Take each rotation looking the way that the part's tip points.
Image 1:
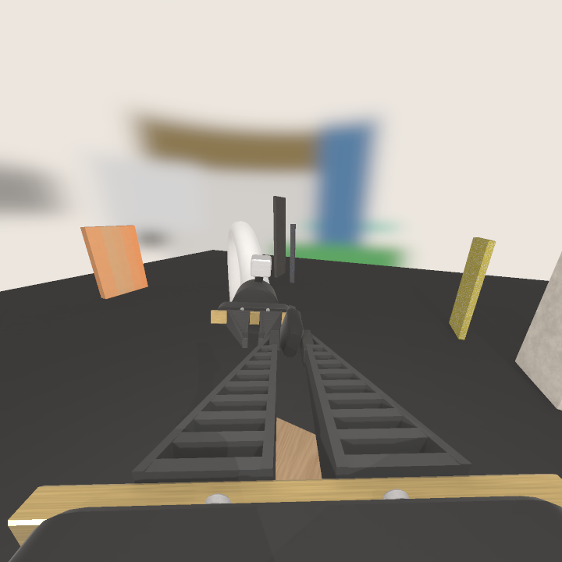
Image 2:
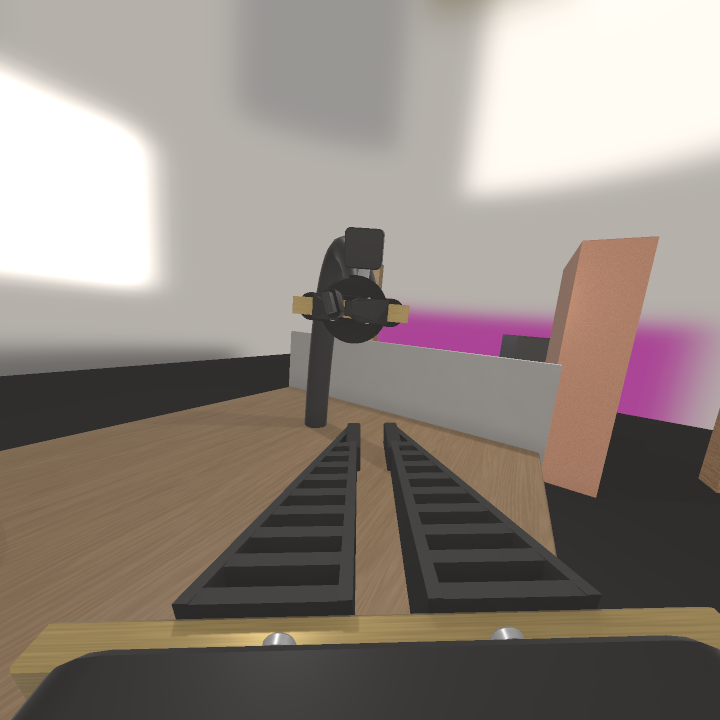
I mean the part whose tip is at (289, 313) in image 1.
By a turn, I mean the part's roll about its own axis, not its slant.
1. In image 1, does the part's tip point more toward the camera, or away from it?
Away
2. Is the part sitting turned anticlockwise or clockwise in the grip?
Clockwise
